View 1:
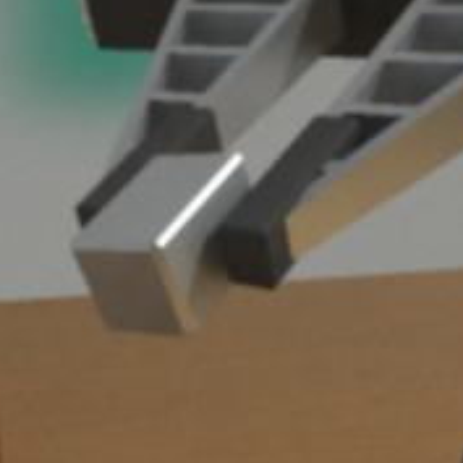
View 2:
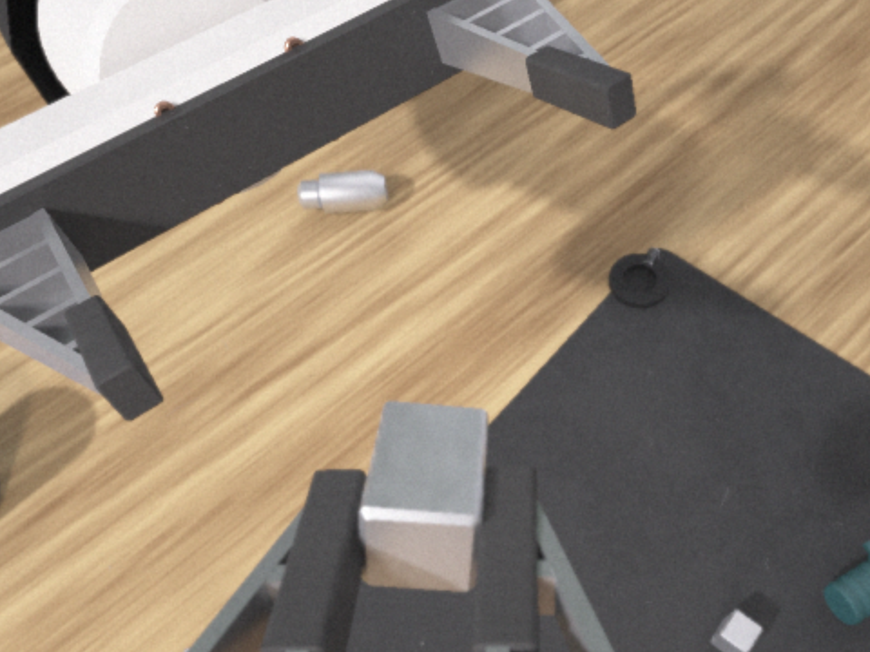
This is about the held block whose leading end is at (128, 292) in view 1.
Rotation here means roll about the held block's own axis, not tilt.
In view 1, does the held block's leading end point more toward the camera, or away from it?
Toward
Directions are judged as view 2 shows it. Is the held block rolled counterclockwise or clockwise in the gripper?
Clockwise
